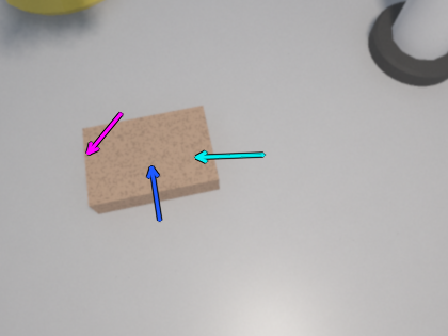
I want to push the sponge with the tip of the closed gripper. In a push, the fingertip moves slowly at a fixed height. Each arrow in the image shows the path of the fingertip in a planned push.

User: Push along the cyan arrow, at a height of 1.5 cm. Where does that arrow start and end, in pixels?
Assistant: From (262, 154) to (196, 157)

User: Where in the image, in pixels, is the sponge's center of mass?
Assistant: (151, 159)

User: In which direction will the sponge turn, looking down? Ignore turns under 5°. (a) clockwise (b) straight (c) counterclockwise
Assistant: b
